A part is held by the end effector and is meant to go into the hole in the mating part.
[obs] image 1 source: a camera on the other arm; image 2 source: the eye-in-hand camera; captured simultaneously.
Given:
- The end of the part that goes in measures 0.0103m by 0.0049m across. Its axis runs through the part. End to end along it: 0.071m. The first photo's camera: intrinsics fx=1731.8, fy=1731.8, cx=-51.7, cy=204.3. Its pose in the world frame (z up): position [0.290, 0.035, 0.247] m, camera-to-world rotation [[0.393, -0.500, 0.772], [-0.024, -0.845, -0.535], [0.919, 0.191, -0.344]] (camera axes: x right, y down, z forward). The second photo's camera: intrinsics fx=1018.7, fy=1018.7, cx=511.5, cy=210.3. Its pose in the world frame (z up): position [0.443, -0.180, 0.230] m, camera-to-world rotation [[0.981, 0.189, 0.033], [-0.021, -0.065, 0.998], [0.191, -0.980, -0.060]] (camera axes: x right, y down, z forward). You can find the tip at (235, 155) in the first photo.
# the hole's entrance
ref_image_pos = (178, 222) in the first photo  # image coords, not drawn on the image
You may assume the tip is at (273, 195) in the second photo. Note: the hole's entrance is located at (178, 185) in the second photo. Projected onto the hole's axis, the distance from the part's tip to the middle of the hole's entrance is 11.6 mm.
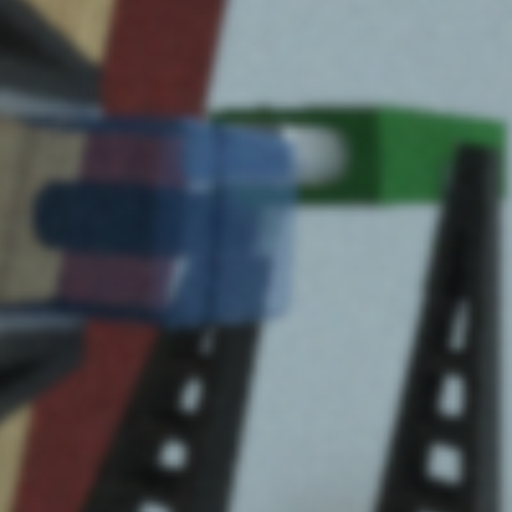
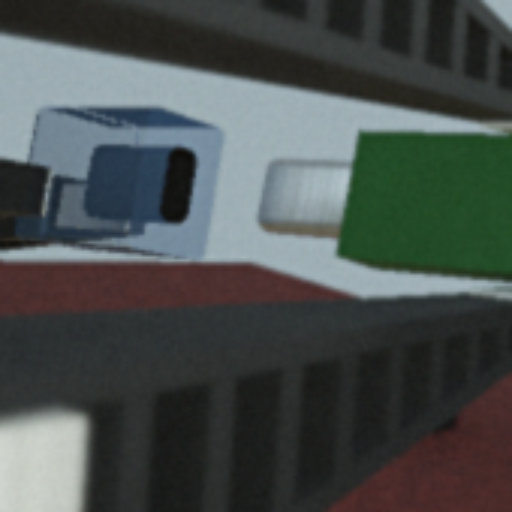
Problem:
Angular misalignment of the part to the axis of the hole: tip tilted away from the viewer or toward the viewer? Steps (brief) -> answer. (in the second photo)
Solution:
If it were straight, the part would be seen about 48° from end-on
It's seen about 50° from end-on
Its tail end leans 50 - 48 = 2° away from the viewer, so its tip points toward the viewer
Answer: Toward
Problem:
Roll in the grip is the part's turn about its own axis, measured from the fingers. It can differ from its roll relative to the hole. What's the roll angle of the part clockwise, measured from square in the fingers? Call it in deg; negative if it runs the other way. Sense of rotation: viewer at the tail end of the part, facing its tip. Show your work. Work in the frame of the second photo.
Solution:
Across its tip, its midline runs from (266, 230) to (280, 161)
Square in the fingers, that would run from (271, 231) to (275, 159)
So it's rolled about 12° clockwise
Answer: 12
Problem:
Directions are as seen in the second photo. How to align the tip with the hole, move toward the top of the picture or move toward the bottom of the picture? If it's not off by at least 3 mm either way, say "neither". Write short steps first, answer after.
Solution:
Tip at (273, 195), hole at (178, 185)
Gap along the axis ≈ 11.6 mm
Pushed straight in, it lands at (210, 192)
Its miss has a component of 5.9 px toward the bottom of the picture
Scale that way ≈ 7.18 px/mm
Offset = 5.9 / 7.18 = 0.8 mm
Answer: neither
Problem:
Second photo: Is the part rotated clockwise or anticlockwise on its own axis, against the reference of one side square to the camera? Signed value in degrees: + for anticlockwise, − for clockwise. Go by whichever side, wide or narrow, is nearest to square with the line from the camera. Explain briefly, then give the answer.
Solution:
Across its tip, its midline runs from (266, 230) to (280, 161)
Square to the camera, that would run from (271, 231) to (275, 159)
So it's rolled about 12° clockwise
Answer: -12
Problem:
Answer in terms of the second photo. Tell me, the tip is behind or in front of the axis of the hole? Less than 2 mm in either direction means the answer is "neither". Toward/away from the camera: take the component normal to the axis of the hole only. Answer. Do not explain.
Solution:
Behind
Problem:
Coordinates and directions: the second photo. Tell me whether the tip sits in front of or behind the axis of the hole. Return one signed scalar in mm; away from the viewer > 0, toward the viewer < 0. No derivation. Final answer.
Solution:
6.0
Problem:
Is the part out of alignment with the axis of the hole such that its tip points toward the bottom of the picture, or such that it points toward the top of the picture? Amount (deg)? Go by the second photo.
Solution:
Up, 1°
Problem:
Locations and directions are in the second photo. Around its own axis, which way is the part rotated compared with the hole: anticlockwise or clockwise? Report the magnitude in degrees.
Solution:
Clockwise, 3°
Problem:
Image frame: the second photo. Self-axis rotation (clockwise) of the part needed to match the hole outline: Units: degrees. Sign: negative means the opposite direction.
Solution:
-3
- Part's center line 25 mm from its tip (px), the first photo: (323, 157)
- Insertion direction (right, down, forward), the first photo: [-0.49, -0.03, -0.87]
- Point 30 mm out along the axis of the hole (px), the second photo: (353, 192)
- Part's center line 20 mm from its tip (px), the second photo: (397, 203)
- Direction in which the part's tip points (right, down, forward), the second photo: [-0.89, -0.06, 0.45]
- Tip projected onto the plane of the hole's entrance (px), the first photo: (184, 146)
